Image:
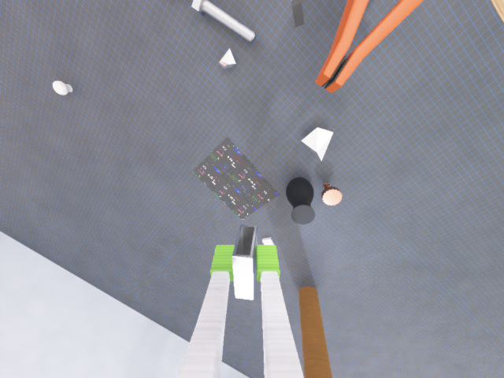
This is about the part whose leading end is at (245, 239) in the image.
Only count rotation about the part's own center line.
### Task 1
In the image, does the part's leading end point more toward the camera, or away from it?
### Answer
toward
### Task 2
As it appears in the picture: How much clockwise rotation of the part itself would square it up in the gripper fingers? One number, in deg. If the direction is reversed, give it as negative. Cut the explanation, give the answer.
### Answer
-7
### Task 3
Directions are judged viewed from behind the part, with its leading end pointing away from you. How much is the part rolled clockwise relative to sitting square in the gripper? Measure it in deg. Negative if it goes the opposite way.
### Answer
-7
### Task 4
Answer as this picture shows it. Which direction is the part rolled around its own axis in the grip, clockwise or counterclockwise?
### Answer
clockwise
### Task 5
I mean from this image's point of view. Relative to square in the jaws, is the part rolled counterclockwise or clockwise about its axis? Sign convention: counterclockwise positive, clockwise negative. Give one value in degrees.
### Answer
-7
